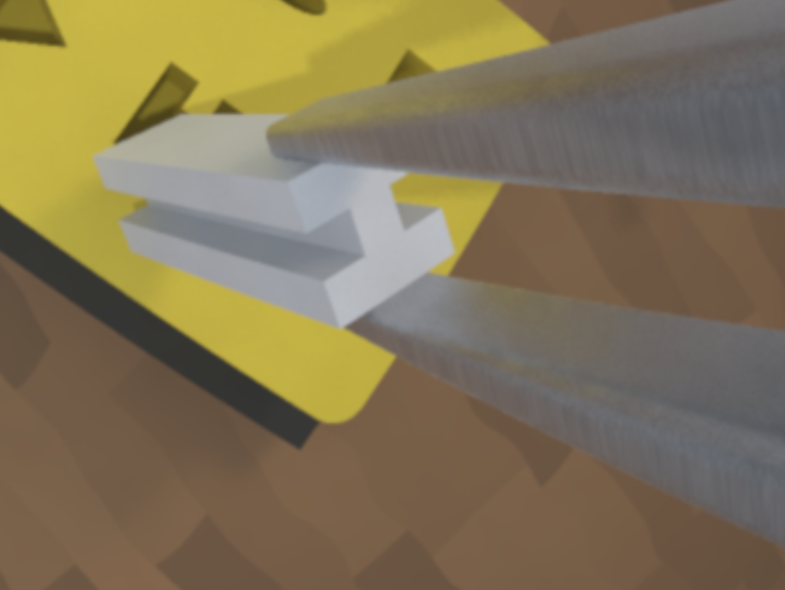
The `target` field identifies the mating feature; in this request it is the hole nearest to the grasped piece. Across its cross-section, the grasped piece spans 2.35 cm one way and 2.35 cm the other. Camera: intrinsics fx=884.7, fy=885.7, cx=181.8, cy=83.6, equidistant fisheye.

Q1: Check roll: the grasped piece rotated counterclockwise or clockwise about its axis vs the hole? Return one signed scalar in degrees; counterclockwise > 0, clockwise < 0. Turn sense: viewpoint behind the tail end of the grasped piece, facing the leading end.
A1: -31

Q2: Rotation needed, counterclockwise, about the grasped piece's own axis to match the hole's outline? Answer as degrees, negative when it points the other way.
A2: +31

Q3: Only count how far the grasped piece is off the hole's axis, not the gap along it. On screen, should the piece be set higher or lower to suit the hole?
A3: higher

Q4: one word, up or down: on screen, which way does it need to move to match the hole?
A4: up

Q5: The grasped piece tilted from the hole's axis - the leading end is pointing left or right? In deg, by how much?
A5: Left, 16°

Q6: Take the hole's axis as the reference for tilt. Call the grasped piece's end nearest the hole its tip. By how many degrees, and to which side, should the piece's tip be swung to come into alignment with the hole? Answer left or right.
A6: 16 degrees, right

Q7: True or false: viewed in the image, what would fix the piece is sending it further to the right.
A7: True

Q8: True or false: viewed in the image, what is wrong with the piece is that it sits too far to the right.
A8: False

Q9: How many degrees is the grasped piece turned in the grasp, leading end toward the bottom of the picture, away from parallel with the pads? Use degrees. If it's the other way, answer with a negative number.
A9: 0

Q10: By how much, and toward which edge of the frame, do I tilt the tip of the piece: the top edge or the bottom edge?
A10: 4° toward the bottom edge

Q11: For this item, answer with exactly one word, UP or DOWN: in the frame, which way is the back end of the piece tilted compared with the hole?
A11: DOWN

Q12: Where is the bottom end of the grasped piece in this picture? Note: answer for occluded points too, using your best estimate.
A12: (157, 182)

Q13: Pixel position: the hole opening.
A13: (183, 131)

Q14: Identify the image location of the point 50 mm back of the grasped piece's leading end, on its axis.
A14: (268, 202)

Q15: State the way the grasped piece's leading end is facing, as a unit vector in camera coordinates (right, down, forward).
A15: [-0.42, 0.03, 0.91]

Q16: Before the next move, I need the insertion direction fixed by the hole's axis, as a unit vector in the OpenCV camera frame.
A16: [-0.15, 0.11, 0.98]

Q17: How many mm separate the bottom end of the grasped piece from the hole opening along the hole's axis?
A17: Hard to tell from nearly end-on: about 1 to 24 mm. A look from the side would settle it.

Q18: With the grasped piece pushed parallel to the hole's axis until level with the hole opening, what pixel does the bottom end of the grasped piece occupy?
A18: (150, 182)

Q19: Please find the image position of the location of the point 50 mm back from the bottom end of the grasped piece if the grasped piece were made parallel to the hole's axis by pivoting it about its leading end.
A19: (191, 182)

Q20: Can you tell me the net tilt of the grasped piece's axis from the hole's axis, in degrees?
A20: 17°
